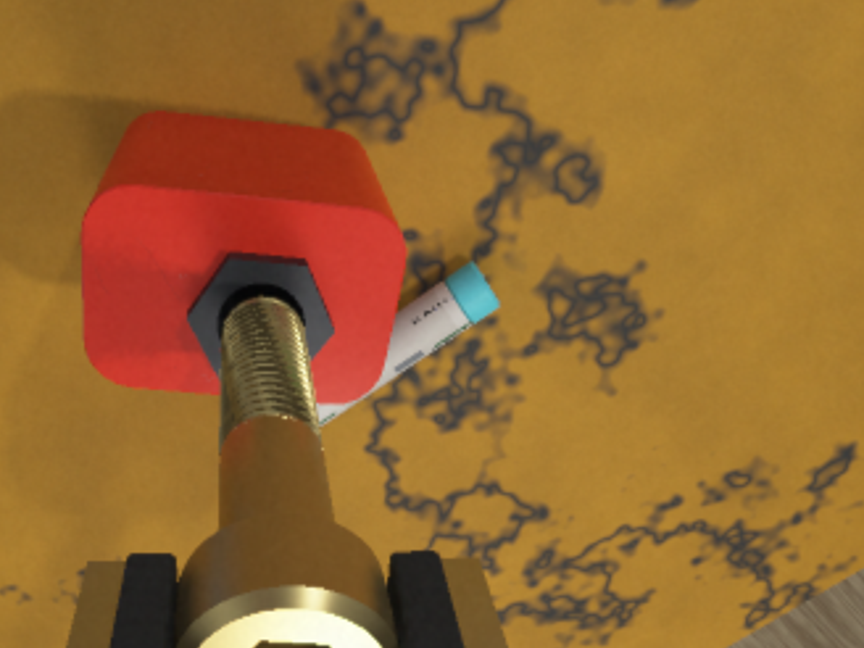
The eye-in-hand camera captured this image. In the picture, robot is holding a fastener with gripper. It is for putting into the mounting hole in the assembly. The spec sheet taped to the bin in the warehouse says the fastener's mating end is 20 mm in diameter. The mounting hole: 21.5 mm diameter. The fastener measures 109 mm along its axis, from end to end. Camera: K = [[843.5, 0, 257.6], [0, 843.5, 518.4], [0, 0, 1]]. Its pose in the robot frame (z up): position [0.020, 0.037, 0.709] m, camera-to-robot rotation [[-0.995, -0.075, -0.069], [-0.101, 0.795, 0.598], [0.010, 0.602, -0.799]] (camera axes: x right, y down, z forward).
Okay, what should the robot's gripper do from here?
It's lined up and straight, so guide it straight in.
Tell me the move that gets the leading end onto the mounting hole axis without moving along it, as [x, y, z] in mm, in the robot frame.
[0.3, 0.2, 0.0]
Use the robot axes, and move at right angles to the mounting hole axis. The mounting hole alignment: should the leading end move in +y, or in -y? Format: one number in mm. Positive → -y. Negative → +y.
-0.2
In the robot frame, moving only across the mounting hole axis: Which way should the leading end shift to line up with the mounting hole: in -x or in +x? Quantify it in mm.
+x, 0.3 mm
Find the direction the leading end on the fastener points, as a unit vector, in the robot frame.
[0.01, 0.01, -1.00]
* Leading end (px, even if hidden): [262, 334]
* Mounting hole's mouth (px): [261, 325]
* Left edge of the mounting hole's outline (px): [217, 327]
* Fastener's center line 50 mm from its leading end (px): [270, 446]
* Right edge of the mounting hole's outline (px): [305, 324]
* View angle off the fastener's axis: 25°
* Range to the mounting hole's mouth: 21.0 cm
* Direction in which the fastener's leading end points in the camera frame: [-0.03, -0.60, 0.80]
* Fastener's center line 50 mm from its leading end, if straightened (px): [266, 447]
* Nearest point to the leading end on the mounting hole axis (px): [261, 335]
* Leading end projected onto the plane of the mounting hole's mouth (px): [262, 325]
